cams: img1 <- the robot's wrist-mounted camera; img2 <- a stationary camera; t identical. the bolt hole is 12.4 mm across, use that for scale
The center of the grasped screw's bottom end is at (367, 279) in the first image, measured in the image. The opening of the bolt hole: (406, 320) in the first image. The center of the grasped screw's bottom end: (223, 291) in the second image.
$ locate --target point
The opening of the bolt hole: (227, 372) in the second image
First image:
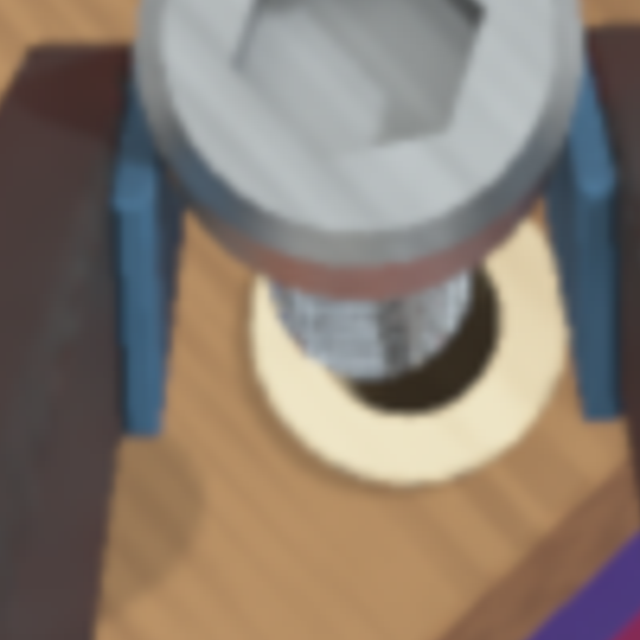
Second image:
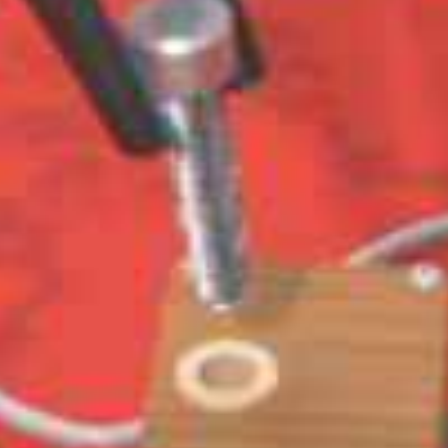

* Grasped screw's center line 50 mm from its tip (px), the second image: (191, 95)
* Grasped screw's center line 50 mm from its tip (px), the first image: (361, 121)
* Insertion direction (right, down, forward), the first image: [0.13, 0.27, 0.95]
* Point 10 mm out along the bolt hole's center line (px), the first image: (387, 300)
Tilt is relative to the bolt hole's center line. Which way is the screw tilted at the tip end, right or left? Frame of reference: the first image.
Left
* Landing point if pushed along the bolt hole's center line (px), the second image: (226, 372)
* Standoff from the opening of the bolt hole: 20.5 mm
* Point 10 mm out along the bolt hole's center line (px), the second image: (225, 333)
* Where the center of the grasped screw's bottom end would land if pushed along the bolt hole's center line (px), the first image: (409, 322)
